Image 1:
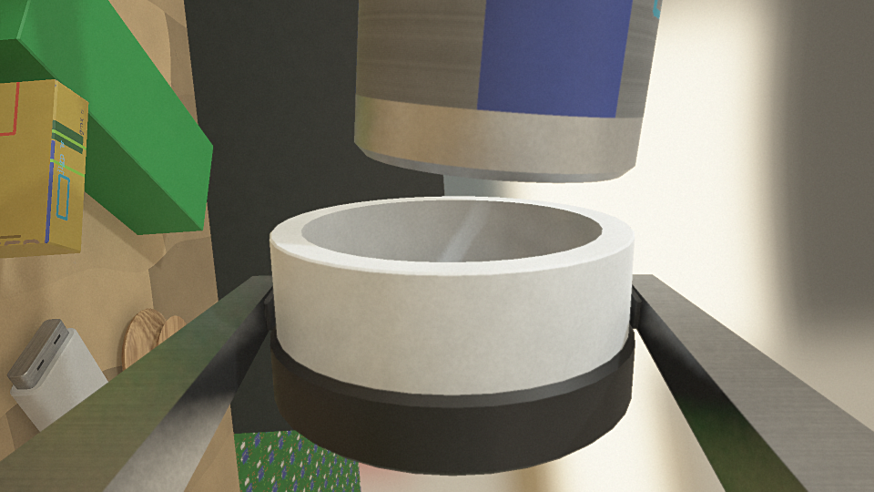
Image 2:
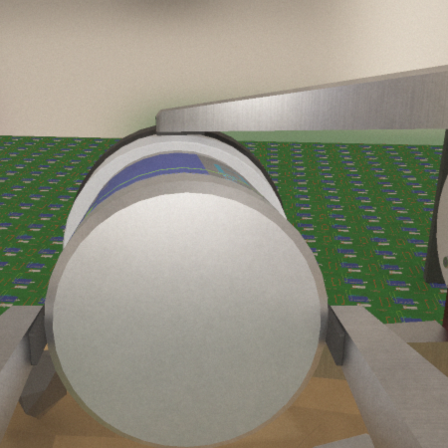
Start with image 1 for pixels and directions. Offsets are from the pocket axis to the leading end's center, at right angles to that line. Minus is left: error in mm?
8.6 mm
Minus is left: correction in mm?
-8.6 mm
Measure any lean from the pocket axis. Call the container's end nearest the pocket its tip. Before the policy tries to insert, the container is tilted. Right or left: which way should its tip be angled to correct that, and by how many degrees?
Right, 5 degrees
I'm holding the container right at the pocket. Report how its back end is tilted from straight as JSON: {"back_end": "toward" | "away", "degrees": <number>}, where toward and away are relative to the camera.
{"back_end": "toward", "degrees": 2}
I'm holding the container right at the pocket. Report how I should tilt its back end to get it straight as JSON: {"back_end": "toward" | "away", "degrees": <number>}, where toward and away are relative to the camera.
{"back_end": "away", "degrees": 2}
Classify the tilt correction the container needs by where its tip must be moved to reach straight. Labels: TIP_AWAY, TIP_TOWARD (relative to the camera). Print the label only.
TIP_TOWARD
